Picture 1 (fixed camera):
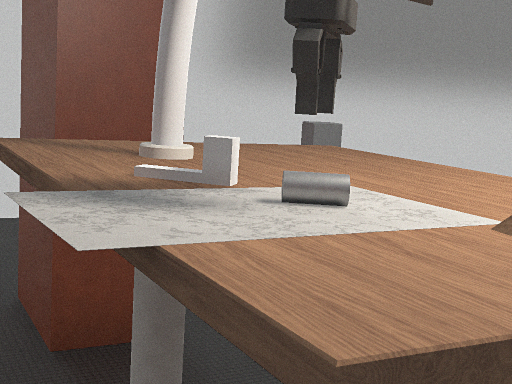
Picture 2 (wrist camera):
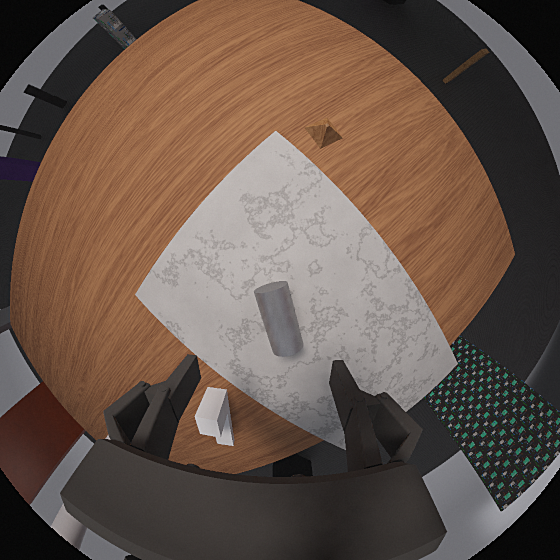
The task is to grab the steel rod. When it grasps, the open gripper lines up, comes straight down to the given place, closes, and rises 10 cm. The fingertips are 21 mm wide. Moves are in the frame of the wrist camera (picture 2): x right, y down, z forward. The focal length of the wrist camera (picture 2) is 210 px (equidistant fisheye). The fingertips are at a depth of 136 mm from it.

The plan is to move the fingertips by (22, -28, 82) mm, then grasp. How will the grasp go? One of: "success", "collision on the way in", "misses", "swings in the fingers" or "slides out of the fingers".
success

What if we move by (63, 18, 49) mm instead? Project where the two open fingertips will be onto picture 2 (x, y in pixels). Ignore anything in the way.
(283, 367) and (377, 363)

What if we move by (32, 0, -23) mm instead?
(234, 385) and (384, 381)
